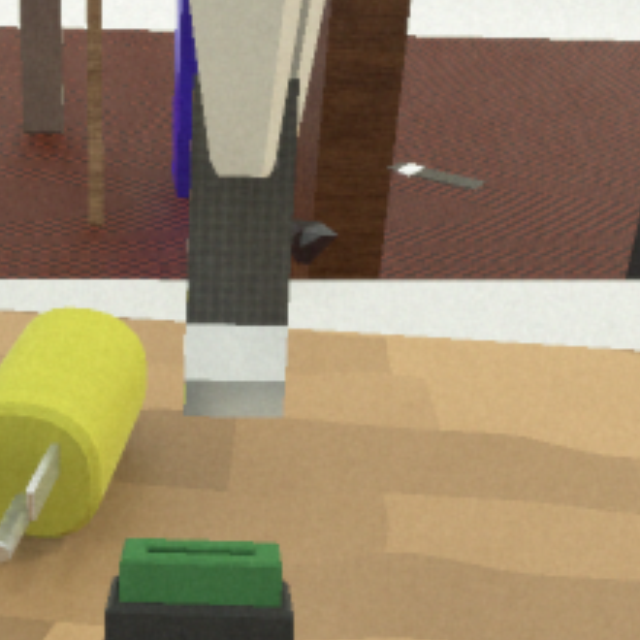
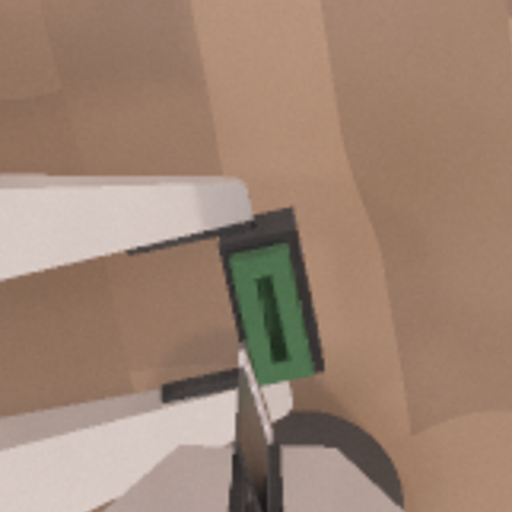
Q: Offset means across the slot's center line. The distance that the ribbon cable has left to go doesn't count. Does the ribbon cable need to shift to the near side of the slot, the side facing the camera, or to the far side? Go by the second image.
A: near
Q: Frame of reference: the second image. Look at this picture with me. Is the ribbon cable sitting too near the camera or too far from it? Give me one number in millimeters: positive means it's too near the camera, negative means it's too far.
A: -3.5 mm
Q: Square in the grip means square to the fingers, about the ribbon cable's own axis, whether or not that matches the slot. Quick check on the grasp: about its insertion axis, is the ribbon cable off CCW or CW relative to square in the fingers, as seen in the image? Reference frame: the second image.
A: CCW
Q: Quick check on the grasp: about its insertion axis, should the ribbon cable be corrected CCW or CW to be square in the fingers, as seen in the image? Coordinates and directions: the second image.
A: CW
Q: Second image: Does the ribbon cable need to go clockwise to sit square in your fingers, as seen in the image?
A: Yes
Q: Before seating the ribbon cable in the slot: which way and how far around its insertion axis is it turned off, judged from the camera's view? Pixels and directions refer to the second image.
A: counterclockwise 5.2°
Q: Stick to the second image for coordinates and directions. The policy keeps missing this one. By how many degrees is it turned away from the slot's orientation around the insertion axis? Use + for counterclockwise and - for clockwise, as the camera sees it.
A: 5.2°
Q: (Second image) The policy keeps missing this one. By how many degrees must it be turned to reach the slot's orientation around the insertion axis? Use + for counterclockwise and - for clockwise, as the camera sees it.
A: -5.2°
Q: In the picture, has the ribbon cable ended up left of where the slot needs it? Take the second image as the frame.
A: Yes
